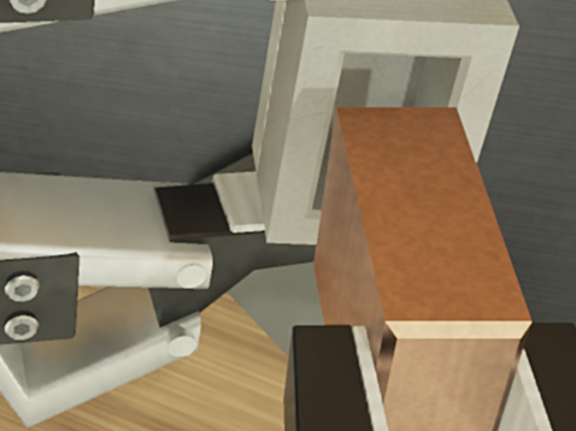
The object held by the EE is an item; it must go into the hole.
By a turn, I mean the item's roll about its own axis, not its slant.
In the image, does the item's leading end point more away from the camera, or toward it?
away
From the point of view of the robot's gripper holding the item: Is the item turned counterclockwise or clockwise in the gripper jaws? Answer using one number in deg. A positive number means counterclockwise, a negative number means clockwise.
0
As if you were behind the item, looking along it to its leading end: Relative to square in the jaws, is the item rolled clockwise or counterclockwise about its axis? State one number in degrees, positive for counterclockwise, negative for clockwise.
0
